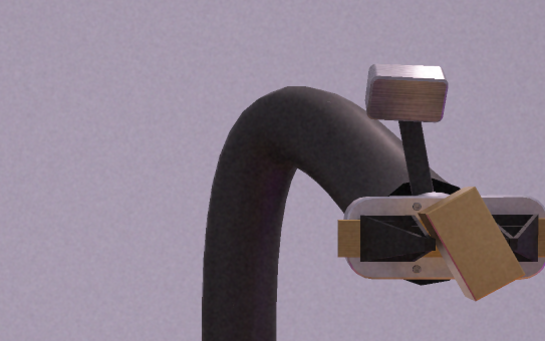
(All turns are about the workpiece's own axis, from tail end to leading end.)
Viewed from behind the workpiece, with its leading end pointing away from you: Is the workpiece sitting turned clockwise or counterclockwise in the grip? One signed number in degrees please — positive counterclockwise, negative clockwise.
-29

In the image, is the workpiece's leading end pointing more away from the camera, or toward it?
Toward

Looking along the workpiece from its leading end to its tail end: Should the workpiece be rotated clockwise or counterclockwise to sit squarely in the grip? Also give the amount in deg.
Clockwise, 29°
